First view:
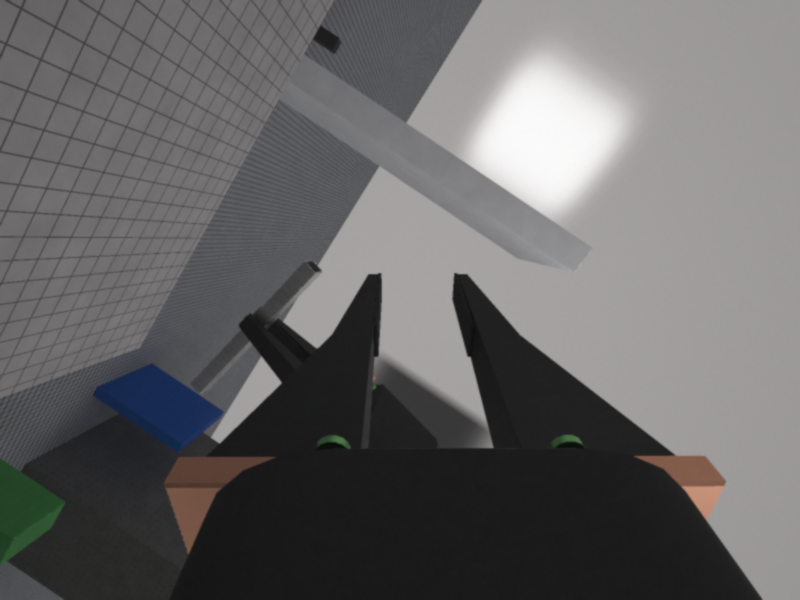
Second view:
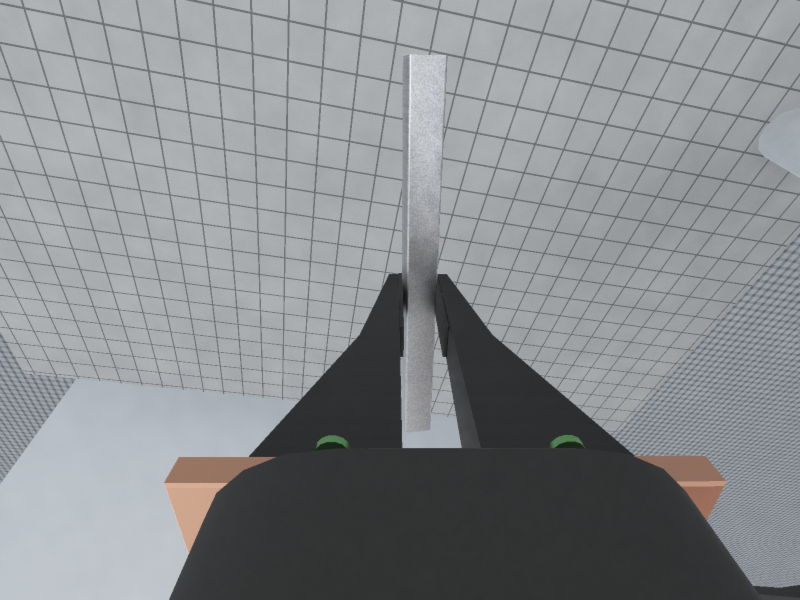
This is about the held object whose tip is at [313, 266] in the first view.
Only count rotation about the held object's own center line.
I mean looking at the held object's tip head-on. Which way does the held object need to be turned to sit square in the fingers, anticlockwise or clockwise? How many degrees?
Anticlockwise, 9 degrees
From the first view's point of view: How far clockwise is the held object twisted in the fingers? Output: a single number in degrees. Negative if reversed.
9
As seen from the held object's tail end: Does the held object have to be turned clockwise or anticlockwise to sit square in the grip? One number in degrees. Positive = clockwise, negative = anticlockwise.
9
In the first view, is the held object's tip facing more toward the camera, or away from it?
Toward
